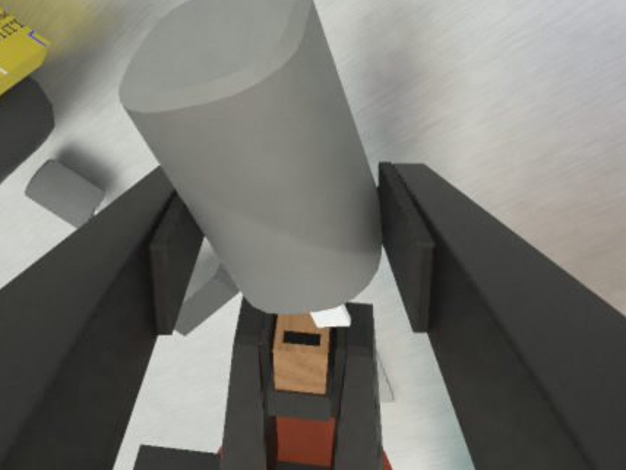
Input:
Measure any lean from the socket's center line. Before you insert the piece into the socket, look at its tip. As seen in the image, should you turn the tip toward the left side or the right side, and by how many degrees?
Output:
The left side, 18.7 degrees
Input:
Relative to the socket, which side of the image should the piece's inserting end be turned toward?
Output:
Left
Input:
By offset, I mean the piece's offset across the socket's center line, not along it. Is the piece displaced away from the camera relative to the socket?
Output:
No
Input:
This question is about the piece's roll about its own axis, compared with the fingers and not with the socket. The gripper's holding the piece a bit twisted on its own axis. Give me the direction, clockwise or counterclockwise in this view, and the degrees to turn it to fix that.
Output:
Counterclockwise, 8.9°
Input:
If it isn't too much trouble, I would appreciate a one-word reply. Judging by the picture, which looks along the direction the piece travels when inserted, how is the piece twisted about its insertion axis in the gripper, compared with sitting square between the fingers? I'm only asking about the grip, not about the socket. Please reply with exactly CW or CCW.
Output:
CW
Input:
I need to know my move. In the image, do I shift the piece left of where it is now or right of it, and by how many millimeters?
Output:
Left of it, 6 mm
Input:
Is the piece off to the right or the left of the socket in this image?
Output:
The right
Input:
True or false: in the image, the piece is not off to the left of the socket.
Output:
True
